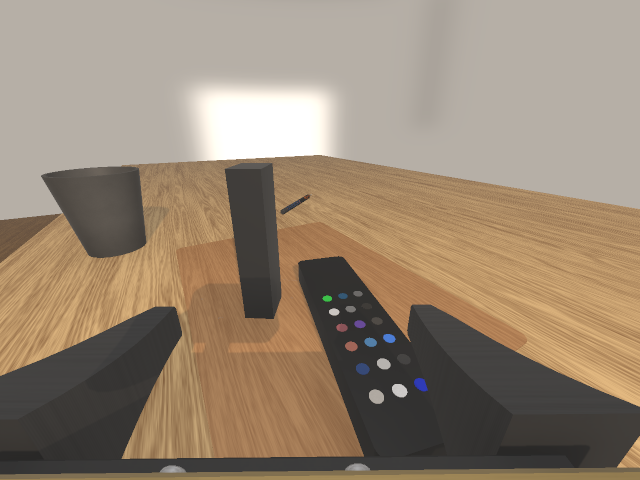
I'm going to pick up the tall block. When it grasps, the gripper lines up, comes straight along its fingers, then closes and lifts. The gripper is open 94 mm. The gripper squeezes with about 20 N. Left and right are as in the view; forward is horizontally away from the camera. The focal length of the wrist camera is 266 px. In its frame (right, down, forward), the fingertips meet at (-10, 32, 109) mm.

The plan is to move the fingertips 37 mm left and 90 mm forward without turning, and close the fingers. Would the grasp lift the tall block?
Yes
